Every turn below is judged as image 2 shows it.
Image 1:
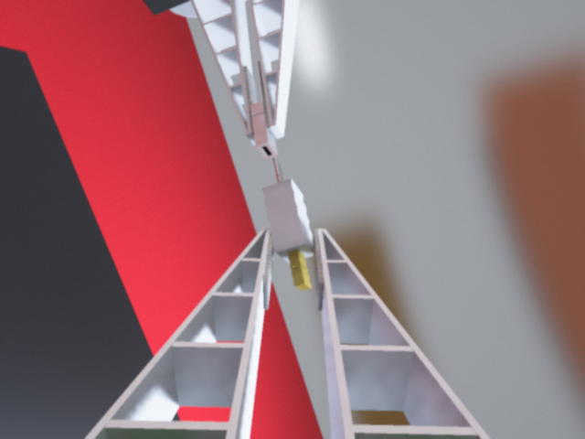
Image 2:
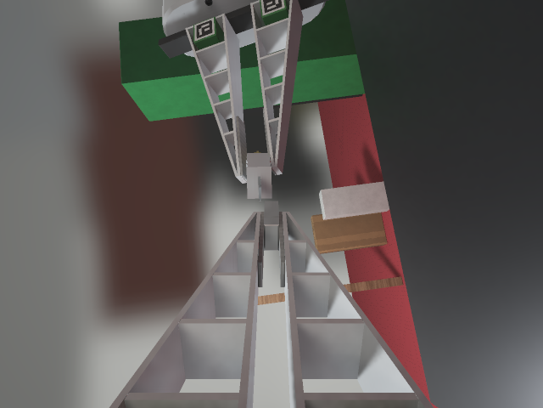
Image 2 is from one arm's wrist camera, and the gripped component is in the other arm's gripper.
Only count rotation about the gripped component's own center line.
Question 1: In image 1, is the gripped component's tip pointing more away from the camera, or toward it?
away
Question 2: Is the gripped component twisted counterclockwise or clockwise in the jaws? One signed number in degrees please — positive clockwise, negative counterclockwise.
18
